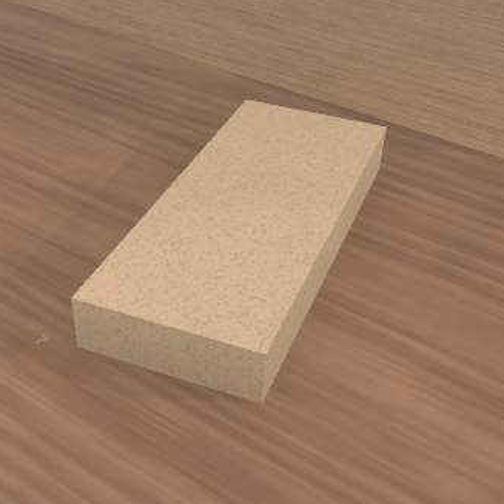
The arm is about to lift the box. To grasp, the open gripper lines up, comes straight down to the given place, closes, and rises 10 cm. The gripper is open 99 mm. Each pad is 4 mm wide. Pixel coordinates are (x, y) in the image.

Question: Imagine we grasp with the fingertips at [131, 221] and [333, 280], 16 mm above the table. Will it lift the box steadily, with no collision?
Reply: Yes
